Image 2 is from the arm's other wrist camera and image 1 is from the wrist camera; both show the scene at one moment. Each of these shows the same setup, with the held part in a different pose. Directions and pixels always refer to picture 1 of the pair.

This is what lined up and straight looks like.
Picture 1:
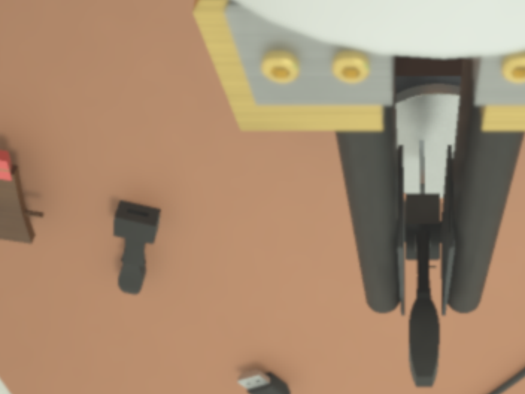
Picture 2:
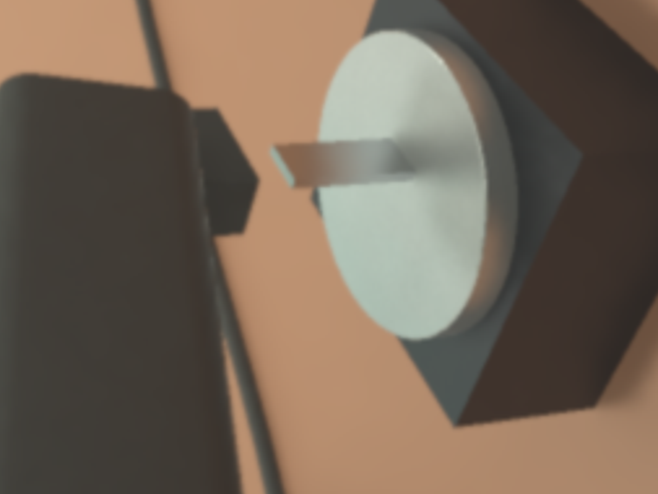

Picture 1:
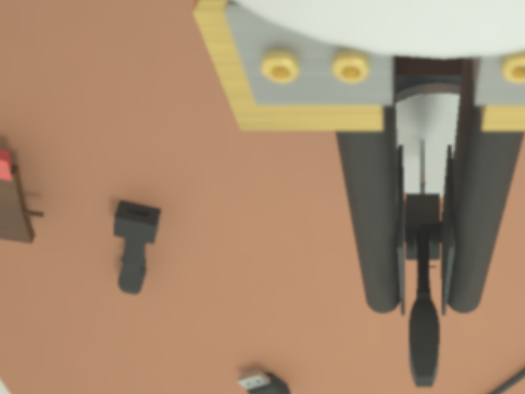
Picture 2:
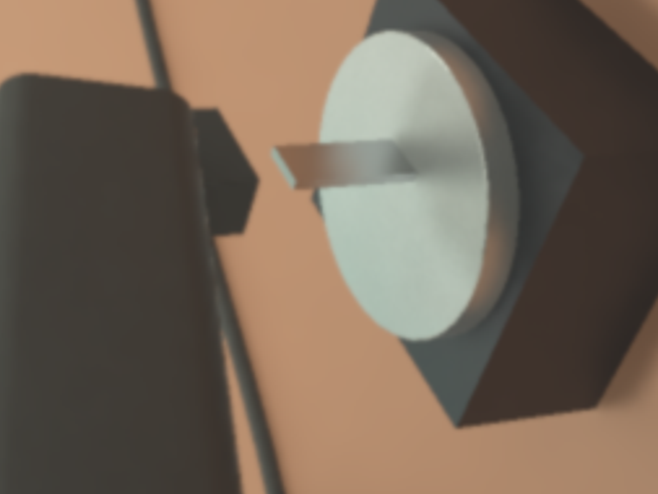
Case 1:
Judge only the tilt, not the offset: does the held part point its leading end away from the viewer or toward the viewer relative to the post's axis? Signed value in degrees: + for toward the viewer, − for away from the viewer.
0
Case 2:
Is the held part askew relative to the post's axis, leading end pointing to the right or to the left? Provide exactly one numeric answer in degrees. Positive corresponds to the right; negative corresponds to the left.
0
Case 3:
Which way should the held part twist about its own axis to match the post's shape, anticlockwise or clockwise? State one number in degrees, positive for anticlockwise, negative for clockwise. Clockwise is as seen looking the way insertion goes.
0
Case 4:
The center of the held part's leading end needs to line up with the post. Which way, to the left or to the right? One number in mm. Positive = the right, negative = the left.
0.1
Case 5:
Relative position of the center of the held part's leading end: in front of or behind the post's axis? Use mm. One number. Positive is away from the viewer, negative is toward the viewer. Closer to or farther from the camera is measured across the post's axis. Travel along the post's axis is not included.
0.1

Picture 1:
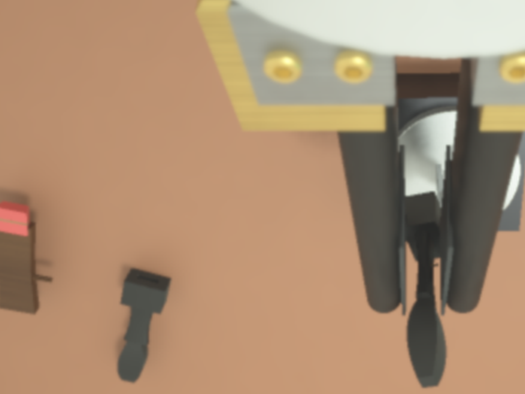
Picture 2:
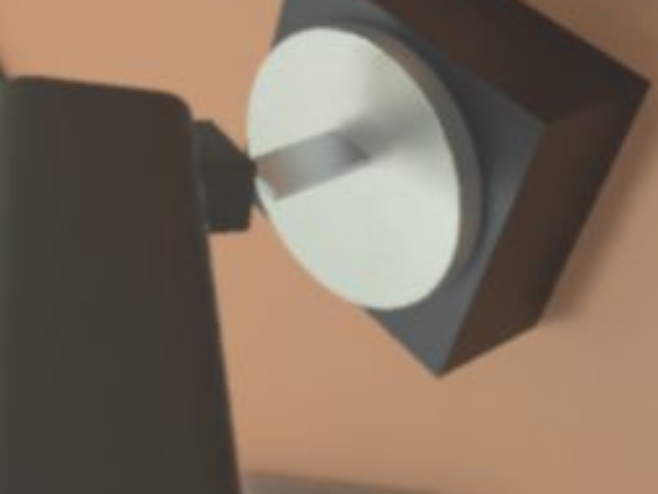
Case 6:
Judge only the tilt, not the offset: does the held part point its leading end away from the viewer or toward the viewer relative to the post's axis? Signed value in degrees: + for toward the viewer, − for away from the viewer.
18
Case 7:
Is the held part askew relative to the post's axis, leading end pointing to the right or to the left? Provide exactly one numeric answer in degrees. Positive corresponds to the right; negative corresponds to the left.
3
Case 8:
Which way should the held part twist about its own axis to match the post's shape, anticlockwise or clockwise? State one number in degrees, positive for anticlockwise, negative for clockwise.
-15
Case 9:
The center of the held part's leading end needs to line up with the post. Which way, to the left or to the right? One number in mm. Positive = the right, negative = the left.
5.0
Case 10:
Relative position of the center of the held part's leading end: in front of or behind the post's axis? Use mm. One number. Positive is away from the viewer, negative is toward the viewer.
-2.0
